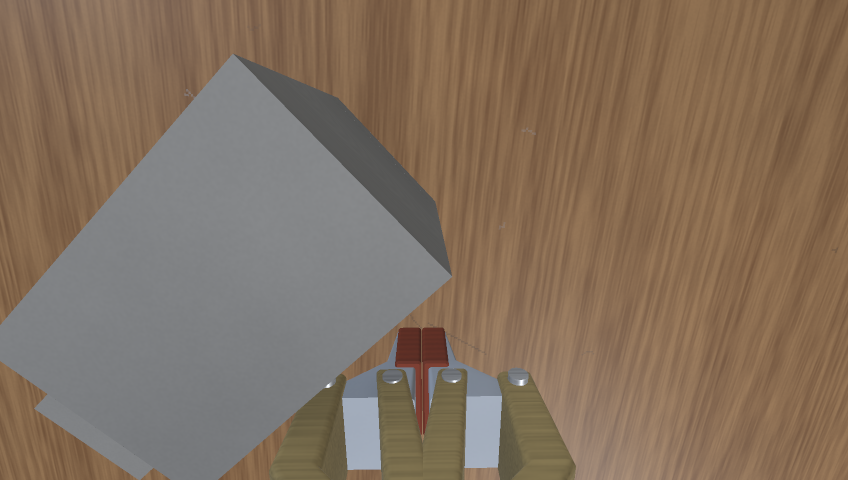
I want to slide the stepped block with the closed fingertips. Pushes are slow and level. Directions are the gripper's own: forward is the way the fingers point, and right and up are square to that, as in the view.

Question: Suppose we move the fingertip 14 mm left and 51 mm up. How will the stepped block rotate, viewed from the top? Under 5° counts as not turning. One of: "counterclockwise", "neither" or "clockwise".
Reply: counterclockwise

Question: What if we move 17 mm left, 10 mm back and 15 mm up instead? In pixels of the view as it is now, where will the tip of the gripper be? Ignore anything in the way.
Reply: [357, 332]
